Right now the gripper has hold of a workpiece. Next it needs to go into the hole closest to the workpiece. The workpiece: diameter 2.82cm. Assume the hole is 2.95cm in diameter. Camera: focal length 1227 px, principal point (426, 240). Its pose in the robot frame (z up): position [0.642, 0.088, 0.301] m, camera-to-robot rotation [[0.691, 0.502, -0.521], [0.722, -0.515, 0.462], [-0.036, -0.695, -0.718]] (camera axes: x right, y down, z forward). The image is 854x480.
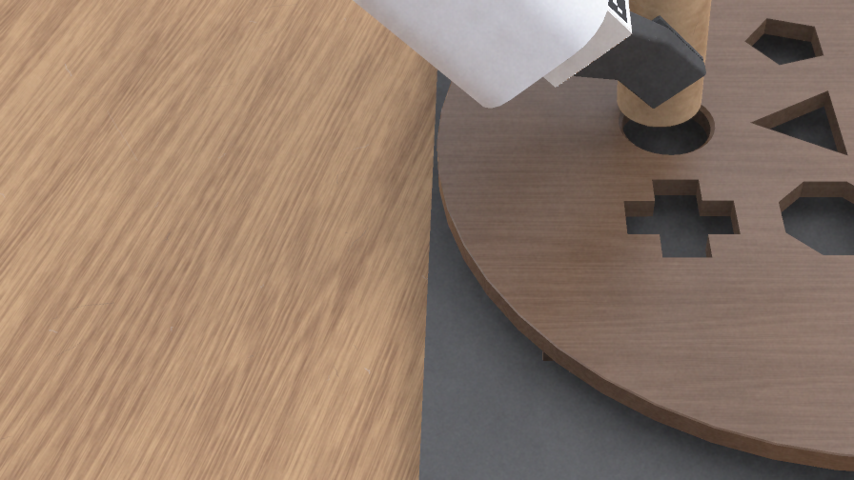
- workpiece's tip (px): (658, 103)
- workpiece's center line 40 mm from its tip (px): (664, 6)
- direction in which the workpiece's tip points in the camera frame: [0.09, 0.69, 0.72]
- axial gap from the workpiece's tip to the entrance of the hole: 2 mm
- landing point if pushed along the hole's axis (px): (658, 108)
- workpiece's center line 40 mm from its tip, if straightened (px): (671, 5)
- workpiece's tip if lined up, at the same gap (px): (667, 118)
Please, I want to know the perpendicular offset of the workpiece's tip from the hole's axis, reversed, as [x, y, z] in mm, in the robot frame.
[6.8, -4.0, 0.0]
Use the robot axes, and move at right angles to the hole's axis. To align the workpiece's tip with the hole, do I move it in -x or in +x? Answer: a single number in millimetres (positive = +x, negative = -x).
7
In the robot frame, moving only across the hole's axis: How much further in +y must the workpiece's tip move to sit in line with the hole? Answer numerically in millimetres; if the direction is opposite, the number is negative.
-4
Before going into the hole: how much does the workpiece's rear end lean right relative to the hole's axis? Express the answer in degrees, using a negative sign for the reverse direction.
-3
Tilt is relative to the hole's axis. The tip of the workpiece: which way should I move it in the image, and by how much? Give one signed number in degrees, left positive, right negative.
3°
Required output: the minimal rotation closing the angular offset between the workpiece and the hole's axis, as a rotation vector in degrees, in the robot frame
[-2, 2, 0]
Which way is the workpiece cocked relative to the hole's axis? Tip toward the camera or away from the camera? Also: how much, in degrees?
away, 1°
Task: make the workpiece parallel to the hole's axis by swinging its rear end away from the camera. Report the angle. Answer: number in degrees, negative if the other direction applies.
1
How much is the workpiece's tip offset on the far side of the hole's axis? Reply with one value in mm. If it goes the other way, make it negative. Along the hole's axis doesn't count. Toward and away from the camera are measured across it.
7
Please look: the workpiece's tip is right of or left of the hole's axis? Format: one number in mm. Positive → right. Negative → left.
-3
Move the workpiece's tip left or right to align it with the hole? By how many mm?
right, 3 mm
